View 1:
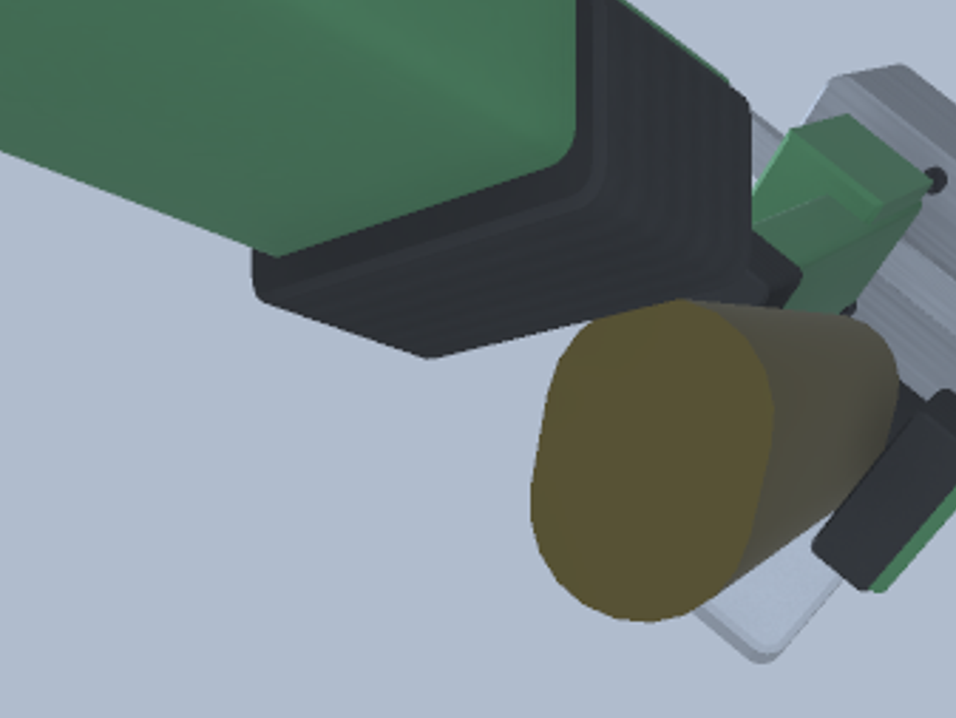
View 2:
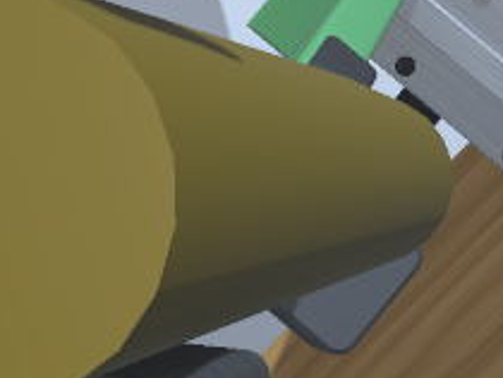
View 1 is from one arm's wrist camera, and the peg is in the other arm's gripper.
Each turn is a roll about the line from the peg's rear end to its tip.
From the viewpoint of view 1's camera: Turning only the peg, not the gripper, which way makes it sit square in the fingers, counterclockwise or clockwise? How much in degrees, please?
25.5 deg clockwise

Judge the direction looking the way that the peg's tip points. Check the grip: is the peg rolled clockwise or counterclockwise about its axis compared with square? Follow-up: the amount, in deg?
25.5 deg clockwise
